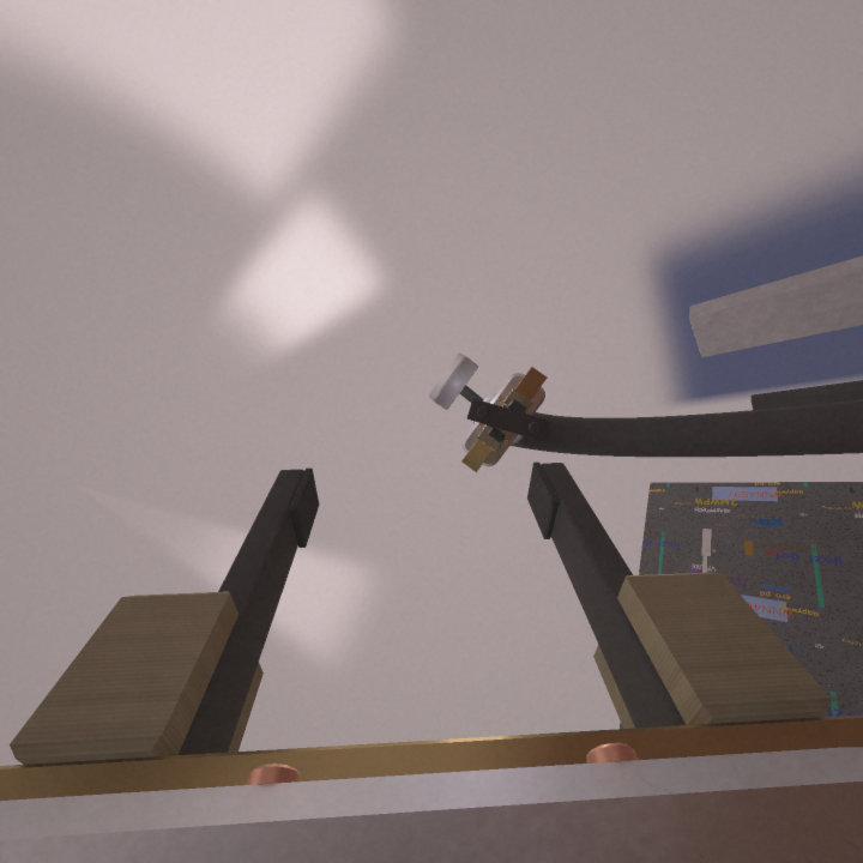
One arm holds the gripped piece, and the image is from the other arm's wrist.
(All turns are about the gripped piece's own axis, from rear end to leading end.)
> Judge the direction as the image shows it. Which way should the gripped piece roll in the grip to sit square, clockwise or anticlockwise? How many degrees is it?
clockwise, 19°
